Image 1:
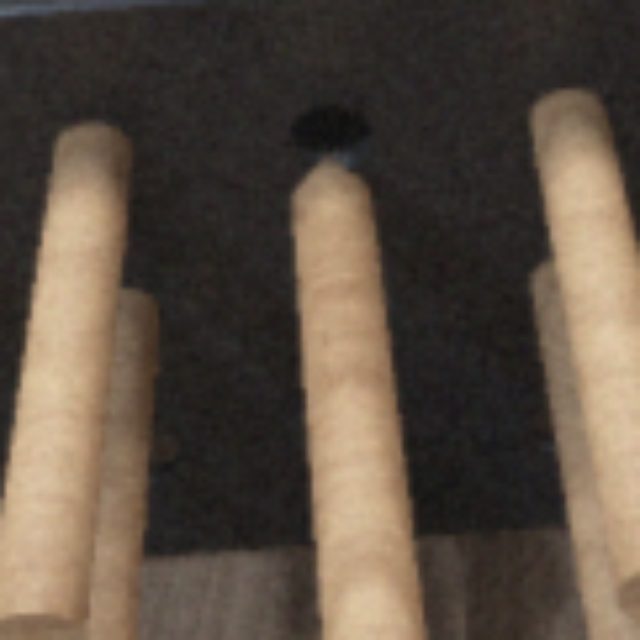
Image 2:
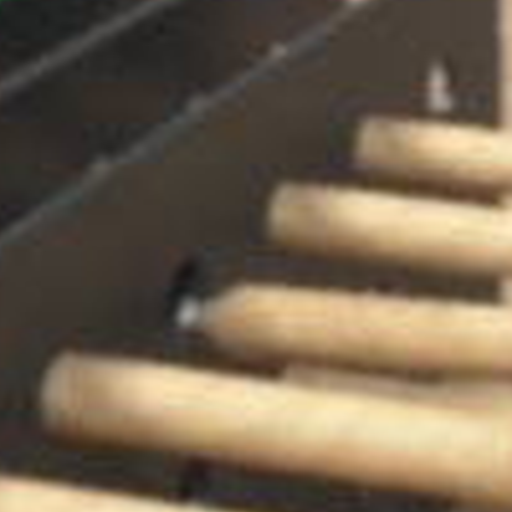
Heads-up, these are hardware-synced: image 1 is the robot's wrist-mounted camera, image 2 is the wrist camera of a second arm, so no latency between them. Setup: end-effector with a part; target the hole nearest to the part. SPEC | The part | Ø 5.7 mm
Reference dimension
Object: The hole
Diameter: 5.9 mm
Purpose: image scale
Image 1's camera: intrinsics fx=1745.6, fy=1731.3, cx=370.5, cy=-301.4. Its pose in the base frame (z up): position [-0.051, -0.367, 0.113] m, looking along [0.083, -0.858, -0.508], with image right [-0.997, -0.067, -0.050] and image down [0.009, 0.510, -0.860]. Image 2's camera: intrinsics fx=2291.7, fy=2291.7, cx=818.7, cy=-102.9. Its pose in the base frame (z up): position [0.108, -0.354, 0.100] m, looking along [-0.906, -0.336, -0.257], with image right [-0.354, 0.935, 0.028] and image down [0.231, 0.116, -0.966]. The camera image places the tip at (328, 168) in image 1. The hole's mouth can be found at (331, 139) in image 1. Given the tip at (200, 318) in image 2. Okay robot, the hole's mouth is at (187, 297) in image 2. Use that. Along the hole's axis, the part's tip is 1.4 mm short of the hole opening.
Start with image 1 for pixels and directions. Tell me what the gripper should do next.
Swing the part's tail end 2° left, pivoting on its tip. Shift the part 1.6 mm closer to the camera. Then guide it straight in.
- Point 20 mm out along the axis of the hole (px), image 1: (340, 362)
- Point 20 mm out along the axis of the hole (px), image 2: (413, 329)
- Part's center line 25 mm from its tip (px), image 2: (490, 344)
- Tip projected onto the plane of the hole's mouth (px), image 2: (185, 316)
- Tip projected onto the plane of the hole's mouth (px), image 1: (328, 155)
